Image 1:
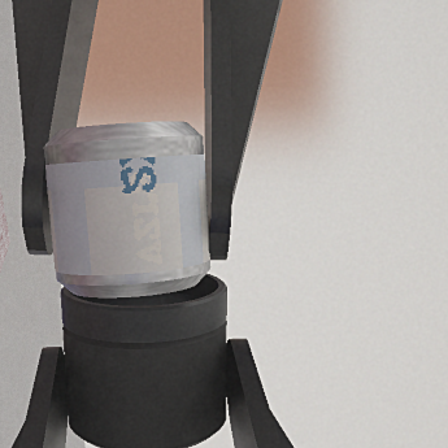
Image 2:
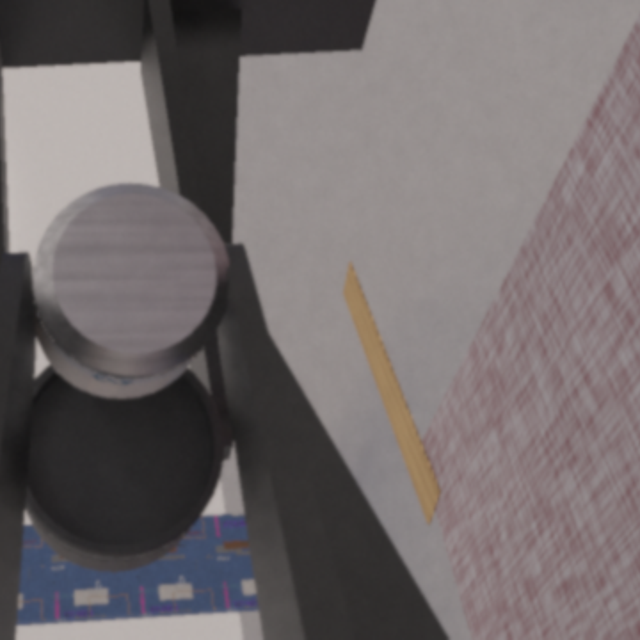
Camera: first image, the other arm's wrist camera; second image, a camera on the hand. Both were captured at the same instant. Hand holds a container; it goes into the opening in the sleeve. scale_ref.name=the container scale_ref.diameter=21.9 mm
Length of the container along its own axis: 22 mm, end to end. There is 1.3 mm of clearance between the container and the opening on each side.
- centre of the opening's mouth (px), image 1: (143, 285)
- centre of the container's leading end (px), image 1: (134, 286)
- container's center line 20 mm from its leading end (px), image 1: (123, 143)
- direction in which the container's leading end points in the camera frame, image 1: [0.07, 0.98, 0.18]
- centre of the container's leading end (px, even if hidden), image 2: (118, 315)
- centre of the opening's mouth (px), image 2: (117, 443)
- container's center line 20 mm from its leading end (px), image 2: (132, 276)
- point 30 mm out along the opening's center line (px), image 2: (125, 384)
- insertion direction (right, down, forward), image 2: [-0.06, 0.41, 0.91]
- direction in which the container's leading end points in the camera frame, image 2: [-0.11, 0.32, 0.94]
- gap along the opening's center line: 4 mm
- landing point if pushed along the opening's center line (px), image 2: (117, 324)
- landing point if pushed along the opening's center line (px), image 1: (135, 312)
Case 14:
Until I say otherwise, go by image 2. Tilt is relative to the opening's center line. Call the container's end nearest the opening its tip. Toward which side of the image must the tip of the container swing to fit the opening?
Right
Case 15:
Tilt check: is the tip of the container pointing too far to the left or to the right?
left
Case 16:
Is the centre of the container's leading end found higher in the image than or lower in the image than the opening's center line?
higher
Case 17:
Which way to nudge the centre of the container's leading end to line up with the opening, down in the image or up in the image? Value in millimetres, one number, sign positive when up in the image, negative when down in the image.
-16
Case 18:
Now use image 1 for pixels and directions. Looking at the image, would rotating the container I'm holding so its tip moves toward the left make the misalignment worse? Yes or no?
No
